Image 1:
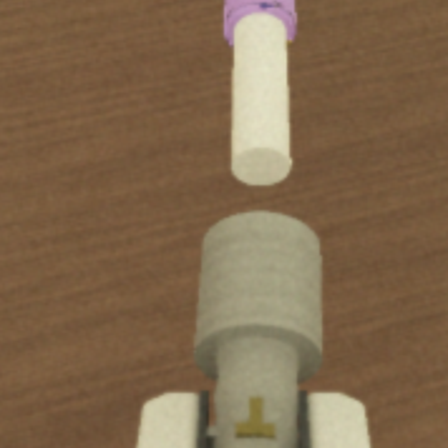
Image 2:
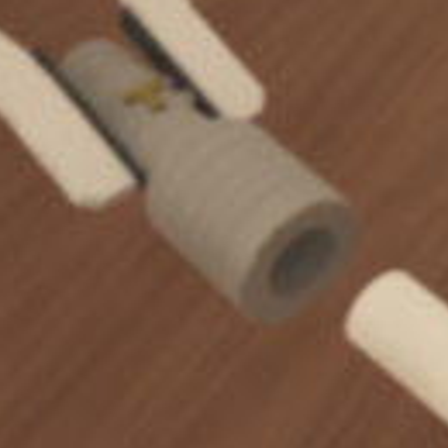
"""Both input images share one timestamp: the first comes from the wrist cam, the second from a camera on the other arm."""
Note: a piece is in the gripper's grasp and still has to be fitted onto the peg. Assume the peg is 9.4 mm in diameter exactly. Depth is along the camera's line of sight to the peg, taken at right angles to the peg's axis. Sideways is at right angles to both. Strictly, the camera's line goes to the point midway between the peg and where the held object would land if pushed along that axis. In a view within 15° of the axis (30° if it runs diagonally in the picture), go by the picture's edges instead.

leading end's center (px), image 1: [261, 246]
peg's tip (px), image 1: [260, 166]
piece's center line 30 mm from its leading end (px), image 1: [255, 434]
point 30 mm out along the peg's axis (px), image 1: [262, 332]
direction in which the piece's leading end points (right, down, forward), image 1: [0.03, -0.69, 0.72]
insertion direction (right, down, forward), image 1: [0.00, -0.69, 0.72]
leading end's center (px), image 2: [303, 262]
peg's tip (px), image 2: [378, 306]
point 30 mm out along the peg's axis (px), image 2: [211, 169]
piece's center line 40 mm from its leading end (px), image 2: [115, 96]
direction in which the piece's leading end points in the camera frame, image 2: [0.70, 0.54, -0.47]
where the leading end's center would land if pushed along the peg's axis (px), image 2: [378, 325]
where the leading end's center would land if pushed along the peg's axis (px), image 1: [260, 180]
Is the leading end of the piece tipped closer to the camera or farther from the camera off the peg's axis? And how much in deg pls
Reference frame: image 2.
closer, 1 degree
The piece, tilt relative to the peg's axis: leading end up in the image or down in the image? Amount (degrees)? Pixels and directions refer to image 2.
down, 1 degree
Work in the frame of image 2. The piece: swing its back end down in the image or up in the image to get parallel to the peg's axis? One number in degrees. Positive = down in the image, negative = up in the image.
1
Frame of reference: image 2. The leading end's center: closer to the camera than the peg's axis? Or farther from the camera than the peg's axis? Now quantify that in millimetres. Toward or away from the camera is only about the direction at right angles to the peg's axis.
farther, 2.9 mm
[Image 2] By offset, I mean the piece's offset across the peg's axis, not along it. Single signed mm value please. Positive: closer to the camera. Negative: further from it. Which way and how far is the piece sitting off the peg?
-2.9
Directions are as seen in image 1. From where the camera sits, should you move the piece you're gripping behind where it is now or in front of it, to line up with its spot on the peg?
In front
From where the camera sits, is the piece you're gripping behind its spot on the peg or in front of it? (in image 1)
Behind
